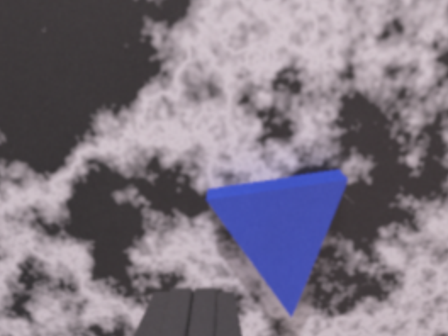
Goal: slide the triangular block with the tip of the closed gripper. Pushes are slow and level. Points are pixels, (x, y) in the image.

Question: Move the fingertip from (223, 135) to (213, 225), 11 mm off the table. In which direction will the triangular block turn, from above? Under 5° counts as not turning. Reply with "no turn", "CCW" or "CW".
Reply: CCW

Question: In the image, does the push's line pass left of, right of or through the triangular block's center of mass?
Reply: Left of it

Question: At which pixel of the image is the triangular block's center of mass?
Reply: (279, 229)

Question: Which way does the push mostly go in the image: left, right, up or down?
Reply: down
